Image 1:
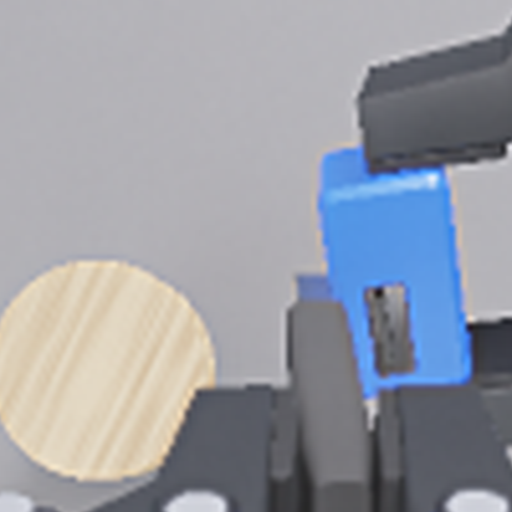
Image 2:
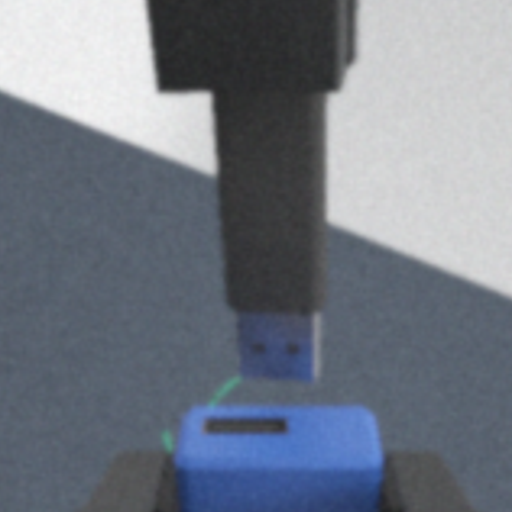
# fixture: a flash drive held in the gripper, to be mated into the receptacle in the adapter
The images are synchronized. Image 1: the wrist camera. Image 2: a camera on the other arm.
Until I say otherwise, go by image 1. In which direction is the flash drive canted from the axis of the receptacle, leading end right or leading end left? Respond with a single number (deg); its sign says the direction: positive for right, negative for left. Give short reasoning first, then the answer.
Leading end at (312, 316)
30 mm back along its center line: (327, 418)
If it were straight, that would be at (307, 413)
The difference has a component of 19.3 px right
At about 9.1 px/mm, that's 19.3 / 9.1 = 2.1 mm
Its back end leans asin(2.1 / 30) = 4° that way, so its leading end points left
Answer: -4
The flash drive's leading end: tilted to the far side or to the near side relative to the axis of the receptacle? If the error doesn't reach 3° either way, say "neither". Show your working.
Leading end at (312, 316)
30 mm back along its center line: (327, 418)
If it were straight, that would be at (307, 413)
The difference has a component of 5.6 px to the far side
At about 8.27 px/mm, that's 5.6 / 8.27 = 0.7 mm
Its back end leans asin(0.7 / 30) = 1° that way, so its leading end points to the near side
Answer: neither
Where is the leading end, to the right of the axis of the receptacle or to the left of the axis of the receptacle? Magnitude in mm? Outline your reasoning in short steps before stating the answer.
Leading end at (312, 316), receptacle at (390, 331)
Gap along the axis ≈ 4.0 mm
Pushed straight in, it lands at (313, 306)
Its miss has a component of 76.9 px left
Scale that way ≈ 7.52 px/mm
Offset = 76.9 / 7.52 = 10.2 mm
Answer: 10.2 mm left
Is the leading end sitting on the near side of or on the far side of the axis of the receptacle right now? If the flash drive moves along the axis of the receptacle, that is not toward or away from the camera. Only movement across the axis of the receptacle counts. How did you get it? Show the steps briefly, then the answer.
Image 1: leading end at (312, 316), receptacle at (390, 331)
Image 2: leading end at (279, 373), receptacle at (245, 425)
Let g be the gap along the axis, d the offset away from image 1's camera, and s the offset to the right in image 1
s ≈ -10.2 mm
In image 1 it looks -2.9 mm out along the axis: 0.36 g + 0.93 d + 0.07 s = -2.9
In image 2 it looks 8.1 mm out along the axis: 0.87 g + 0.09 d - 0.49 s = 8.1
Solving: g = 4.0 mm, d = -3.9 mm
Answer: Near side
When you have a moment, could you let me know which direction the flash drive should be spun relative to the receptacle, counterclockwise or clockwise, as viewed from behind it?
Counterclockwise
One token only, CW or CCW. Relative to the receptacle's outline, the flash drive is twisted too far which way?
CW
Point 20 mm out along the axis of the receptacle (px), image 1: (396, 391)
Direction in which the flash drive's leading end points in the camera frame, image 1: [-0.05, -0.47, 0.88]
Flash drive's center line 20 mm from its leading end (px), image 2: (275, 251)
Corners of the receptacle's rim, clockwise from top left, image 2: (205, 417), (286, 417), (286, 434), (202, 434)
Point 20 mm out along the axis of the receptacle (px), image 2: (242, 299)
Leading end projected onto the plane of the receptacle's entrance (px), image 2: (279, 396)
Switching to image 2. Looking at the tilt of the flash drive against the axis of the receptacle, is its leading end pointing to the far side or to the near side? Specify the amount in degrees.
4° to the far side
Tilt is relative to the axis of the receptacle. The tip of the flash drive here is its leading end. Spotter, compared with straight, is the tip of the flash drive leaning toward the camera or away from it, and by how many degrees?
Away from the camera, 4°
